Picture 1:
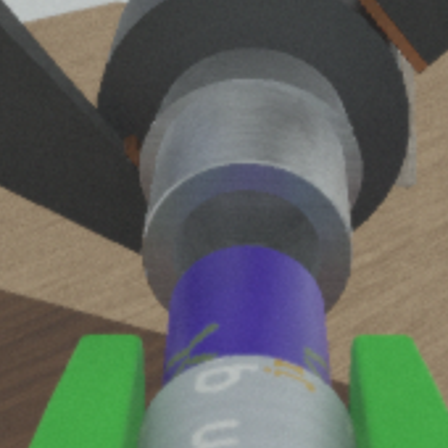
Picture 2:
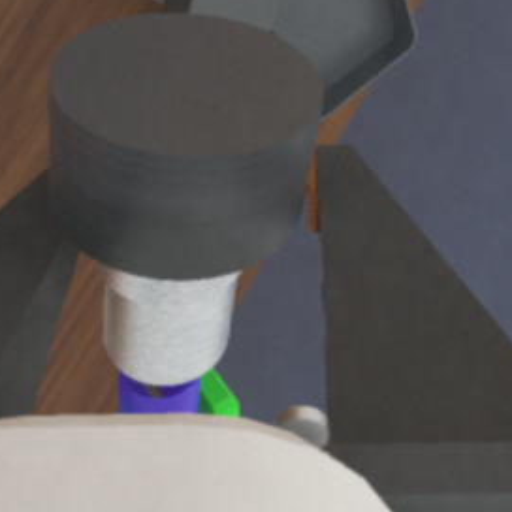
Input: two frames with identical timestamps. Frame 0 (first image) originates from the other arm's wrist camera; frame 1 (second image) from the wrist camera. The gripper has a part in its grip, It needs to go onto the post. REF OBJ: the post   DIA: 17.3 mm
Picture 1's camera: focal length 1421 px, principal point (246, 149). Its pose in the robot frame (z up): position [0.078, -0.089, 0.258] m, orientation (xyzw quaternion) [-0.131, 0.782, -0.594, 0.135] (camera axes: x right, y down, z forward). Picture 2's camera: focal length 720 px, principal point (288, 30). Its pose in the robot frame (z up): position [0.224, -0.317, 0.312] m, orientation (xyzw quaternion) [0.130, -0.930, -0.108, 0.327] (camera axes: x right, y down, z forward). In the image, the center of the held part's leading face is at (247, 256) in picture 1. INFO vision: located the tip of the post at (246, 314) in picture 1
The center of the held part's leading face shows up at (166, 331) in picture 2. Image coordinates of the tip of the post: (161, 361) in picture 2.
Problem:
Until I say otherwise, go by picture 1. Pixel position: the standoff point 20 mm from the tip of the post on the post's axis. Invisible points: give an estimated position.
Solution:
(246, 234)
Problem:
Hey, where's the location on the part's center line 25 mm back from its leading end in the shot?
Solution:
(250, 165)
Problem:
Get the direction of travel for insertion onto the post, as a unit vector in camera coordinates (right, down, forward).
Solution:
[0.00, 0.40, -0.92]
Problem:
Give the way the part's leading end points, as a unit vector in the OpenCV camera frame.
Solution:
[-0.02, 0.42, -0.91]
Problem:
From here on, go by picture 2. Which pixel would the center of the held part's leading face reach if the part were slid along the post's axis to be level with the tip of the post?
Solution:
(165, 367)
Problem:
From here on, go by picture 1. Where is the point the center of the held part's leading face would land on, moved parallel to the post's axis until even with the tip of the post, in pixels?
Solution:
(247, 301)
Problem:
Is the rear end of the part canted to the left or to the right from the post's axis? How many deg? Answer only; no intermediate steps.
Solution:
1.2° right
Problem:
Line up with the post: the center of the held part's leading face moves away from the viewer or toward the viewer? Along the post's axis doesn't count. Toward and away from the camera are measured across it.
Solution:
away
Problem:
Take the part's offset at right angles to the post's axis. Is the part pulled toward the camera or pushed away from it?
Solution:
pulled
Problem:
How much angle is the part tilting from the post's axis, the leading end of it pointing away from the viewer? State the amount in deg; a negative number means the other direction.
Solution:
1.6
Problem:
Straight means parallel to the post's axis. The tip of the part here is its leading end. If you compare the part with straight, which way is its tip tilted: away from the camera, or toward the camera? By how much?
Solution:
Away from the camera, 1.6 degrees
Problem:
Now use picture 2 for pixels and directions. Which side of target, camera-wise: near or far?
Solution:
Near.
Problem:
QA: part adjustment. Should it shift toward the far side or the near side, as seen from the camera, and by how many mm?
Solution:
Far side, 1.5 mm
